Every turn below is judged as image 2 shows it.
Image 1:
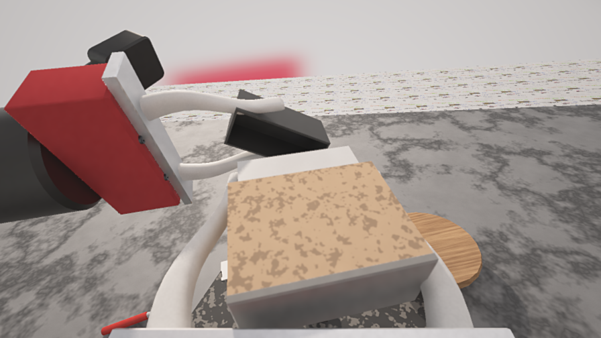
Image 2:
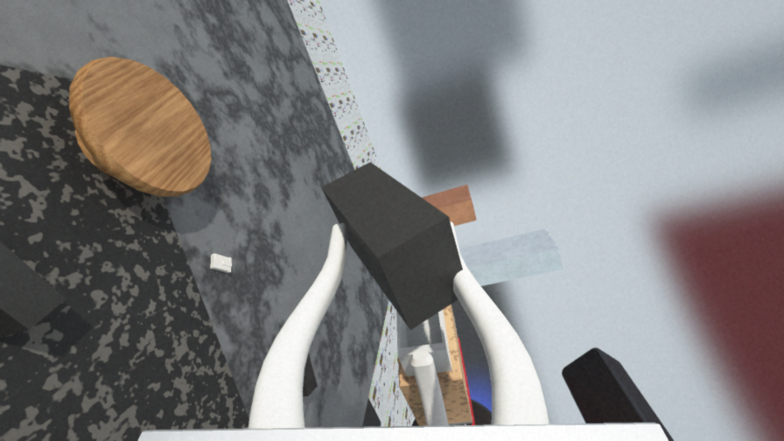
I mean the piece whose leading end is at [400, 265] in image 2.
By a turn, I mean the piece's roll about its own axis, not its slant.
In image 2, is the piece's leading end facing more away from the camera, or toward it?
away
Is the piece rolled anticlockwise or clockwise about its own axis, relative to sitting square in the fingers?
anticlockwise
